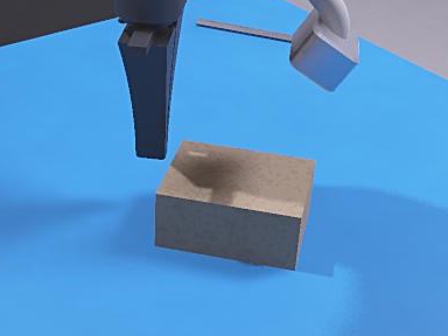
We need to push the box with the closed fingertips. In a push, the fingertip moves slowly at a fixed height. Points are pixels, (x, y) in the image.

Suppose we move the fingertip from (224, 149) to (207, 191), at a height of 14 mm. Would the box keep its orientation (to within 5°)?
No

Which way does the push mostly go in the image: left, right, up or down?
down
